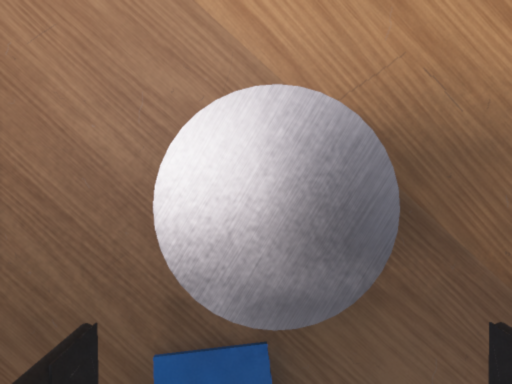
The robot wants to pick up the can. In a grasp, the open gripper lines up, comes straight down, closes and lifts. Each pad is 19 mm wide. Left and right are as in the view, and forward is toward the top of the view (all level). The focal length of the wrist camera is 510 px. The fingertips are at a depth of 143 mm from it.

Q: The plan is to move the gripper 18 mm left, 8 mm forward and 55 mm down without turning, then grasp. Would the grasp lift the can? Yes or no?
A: No

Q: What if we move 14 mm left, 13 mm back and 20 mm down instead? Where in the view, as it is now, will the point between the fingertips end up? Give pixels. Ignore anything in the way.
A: [243, 373]

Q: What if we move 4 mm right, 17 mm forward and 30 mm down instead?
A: [297, 274]
